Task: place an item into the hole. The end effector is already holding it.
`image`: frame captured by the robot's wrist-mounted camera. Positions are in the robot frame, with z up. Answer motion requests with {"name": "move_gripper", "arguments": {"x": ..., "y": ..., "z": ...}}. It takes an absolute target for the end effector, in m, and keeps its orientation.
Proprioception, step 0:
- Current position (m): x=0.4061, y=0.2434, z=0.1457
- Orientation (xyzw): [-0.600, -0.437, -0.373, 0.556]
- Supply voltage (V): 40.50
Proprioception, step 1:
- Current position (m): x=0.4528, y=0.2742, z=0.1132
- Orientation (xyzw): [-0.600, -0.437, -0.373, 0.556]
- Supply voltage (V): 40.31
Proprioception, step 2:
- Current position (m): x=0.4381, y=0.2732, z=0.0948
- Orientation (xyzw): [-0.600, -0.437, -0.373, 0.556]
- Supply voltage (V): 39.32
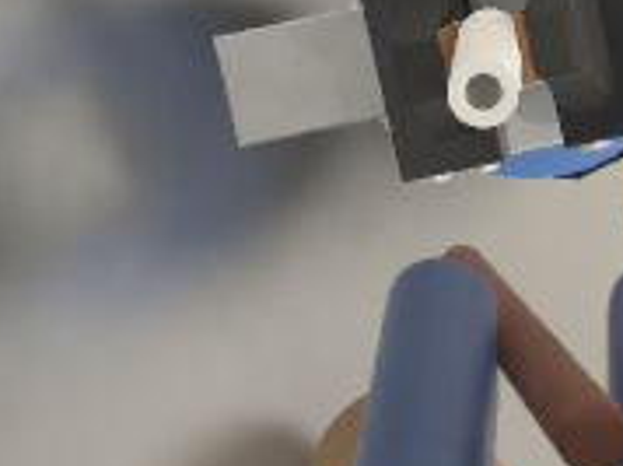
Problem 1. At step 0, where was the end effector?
x=0.4061, y=0.2434, z=0.1457
